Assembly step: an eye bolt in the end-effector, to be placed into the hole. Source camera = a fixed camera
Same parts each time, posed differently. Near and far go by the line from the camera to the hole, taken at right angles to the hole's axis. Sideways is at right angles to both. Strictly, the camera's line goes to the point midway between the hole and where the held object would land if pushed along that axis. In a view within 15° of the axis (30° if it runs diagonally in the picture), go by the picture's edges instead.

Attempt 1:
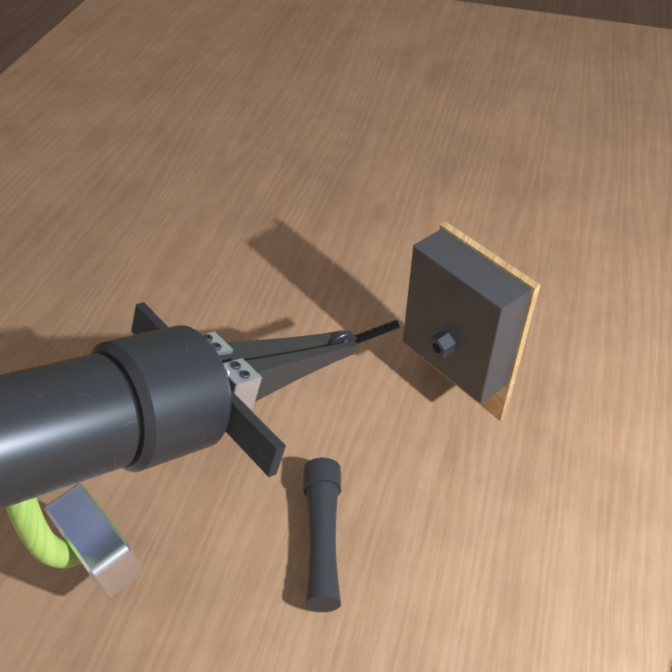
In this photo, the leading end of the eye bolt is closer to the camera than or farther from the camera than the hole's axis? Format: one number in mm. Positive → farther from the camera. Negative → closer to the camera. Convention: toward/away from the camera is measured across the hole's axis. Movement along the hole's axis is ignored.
+2.8

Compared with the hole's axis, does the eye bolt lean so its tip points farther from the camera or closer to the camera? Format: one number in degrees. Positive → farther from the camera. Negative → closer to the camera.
-8
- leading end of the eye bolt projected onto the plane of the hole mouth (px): (411, 315)

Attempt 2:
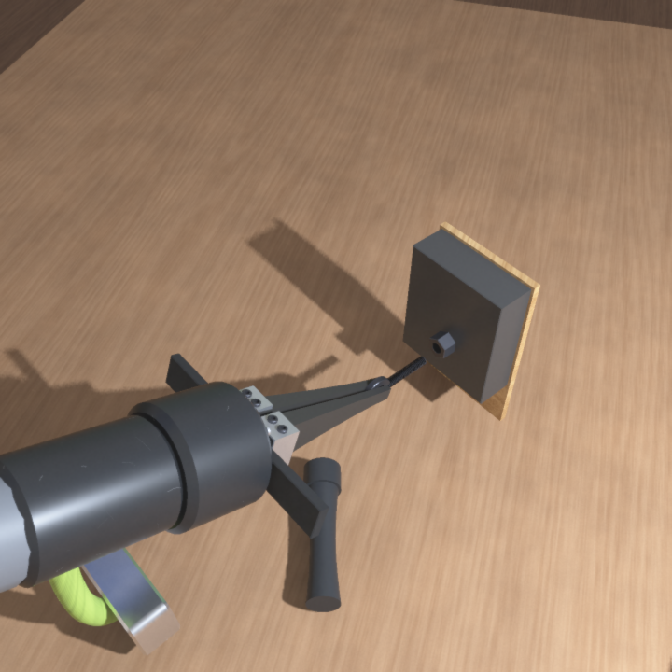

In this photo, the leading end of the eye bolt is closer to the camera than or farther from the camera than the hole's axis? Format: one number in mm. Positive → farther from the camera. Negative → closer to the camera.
+3.1

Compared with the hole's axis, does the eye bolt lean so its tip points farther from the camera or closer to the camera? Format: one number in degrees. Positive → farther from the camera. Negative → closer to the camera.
0
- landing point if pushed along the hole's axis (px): (435, 351)

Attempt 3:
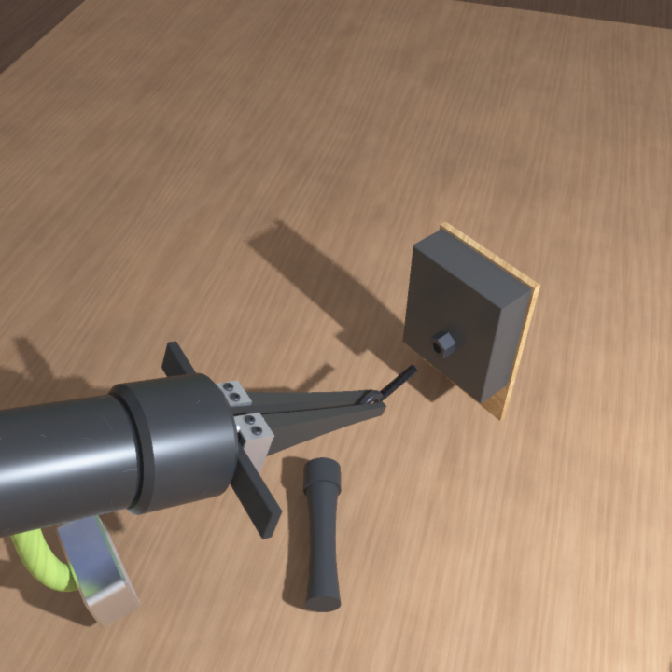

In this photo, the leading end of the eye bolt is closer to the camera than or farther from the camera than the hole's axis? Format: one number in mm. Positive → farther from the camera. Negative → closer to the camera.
+5.0
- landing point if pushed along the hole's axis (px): (435, 354)

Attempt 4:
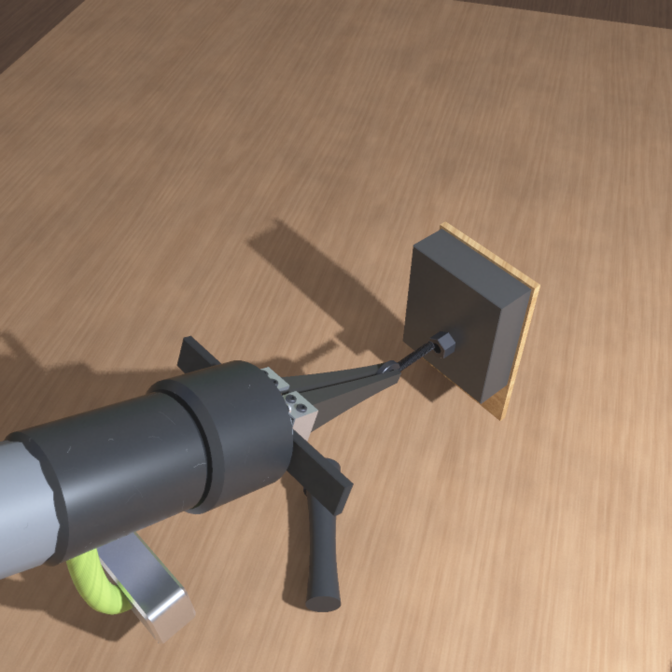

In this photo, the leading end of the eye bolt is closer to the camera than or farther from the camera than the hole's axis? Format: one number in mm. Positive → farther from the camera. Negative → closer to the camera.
-1.5

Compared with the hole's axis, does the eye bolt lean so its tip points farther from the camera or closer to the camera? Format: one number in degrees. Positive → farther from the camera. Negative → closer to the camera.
+3
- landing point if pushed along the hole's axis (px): (434, 342)

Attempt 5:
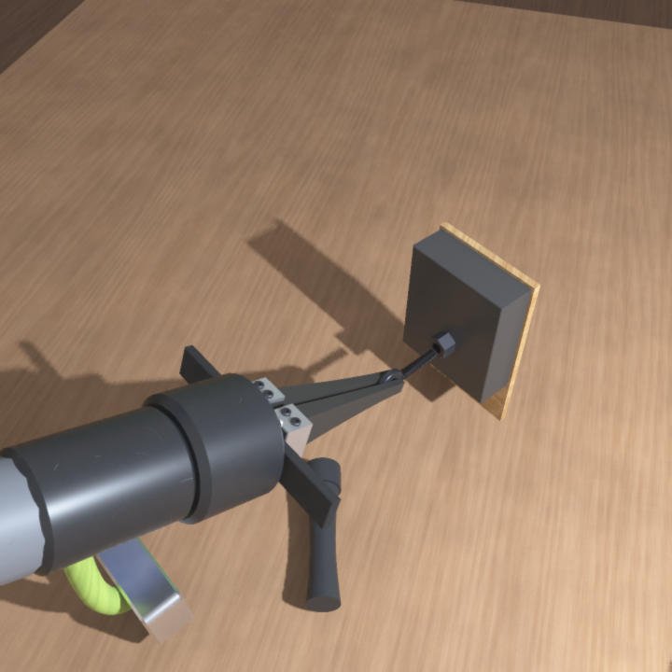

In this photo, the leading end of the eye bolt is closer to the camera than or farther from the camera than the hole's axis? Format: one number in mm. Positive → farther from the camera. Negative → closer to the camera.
+1.3

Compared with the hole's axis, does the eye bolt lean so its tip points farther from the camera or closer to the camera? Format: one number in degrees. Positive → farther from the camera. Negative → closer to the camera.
+3
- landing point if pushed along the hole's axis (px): (436, 350)
